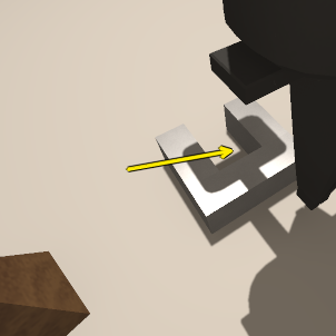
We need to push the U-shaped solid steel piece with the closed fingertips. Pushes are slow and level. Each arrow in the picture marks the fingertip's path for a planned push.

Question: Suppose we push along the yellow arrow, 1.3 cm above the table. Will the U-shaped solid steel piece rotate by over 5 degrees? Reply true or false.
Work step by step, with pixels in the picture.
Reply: The push goes from (128, 169) to (230, 150).
In the picture, it goes mostly right.
The center of mass is at (235, 161).
The push's line passes above the center of mass.
Pushing right, above the center of mass, turns it clockwise.
Answer: true
